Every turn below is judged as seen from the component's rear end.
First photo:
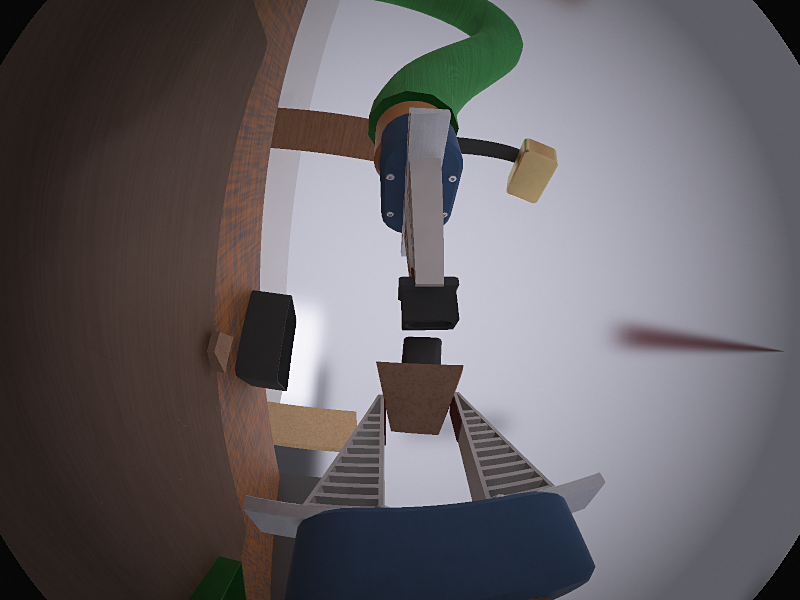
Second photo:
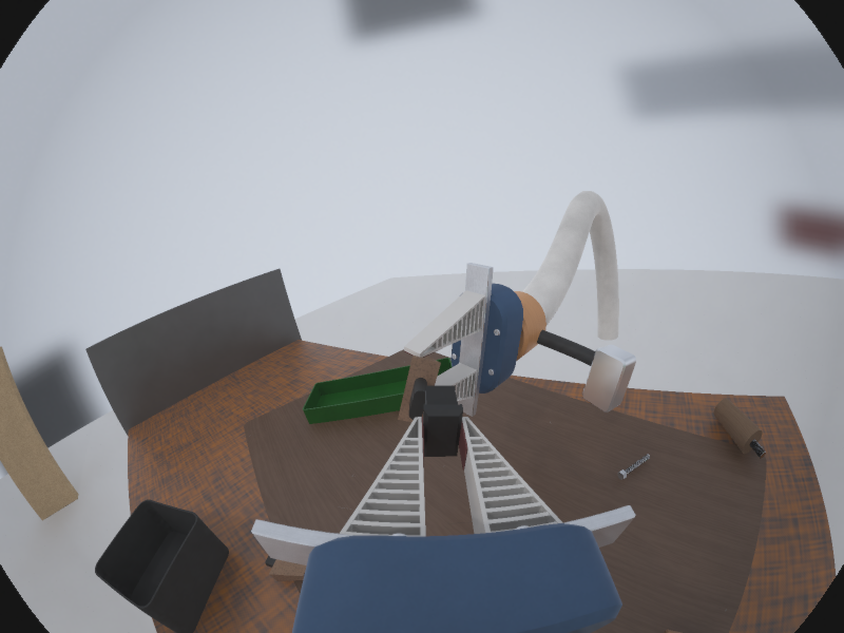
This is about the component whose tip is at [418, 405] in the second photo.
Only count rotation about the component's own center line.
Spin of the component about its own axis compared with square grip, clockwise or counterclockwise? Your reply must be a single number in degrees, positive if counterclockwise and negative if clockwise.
+11
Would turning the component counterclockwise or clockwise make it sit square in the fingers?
clockwise
